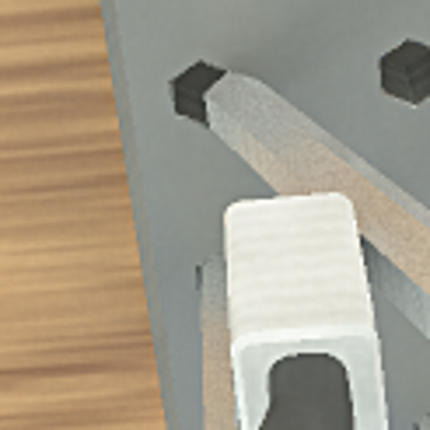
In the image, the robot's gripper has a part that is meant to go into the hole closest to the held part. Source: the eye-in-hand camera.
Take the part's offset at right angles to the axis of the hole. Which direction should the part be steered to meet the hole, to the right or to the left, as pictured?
It should be steered to the left.
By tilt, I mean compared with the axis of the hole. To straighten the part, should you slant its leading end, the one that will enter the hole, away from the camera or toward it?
toward
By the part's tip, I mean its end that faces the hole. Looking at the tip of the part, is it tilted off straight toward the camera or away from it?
Away
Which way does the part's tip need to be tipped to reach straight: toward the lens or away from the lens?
Toward the lens, by 15°.
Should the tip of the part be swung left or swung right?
It should be swung right.
